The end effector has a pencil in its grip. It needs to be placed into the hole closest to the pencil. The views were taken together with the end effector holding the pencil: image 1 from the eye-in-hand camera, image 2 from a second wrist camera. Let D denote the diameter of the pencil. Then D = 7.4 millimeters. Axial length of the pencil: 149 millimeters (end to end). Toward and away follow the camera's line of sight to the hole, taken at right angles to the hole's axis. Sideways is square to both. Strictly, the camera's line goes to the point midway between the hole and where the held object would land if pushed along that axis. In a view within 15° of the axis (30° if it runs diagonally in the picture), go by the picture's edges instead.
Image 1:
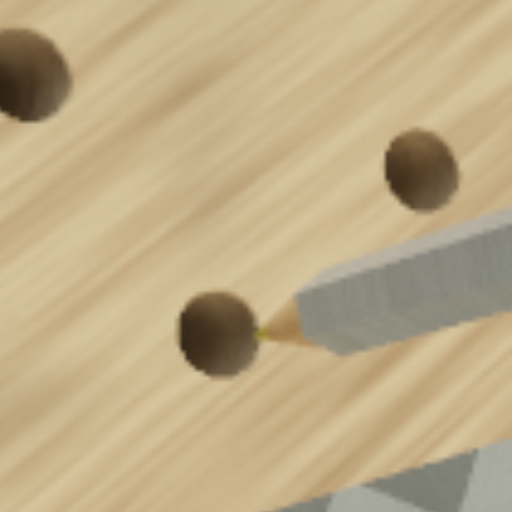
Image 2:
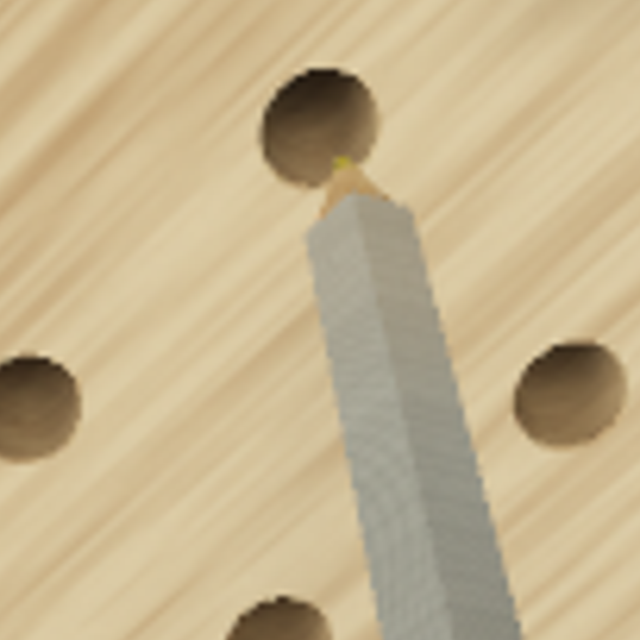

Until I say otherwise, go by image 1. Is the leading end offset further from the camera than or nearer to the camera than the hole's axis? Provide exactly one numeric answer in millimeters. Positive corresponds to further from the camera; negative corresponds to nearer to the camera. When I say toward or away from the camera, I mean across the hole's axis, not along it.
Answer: -0.5
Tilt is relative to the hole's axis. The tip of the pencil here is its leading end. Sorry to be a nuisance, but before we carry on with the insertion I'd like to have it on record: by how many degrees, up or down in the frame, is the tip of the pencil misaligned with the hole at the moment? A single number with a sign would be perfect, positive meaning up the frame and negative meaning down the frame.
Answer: -2°
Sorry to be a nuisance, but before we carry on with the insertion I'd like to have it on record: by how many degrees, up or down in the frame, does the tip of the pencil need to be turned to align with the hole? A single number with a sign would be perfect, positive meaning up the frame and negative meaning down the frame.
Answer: +2°
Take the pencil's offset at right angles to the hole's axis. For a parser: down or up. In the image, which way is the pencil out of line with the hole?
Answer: down
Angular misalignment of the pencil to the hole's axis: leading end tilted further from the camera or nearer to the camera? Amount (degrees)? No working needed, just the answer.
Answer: 4° nearer
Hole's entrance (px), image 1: (219,334)
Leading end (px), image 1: (259,334)
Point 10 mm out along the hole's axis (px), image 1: (267,323)
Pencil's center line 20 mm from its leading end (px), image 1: (377,299)
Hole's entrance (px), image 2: (320,129)
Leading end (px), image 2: (342,162)
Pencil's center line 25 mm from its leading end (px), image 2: (382,339)
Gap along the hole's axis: 8.8 mm
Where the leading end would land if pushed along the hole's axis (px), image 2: (324,115)
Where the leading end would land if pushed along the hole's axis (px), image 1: (217,344)
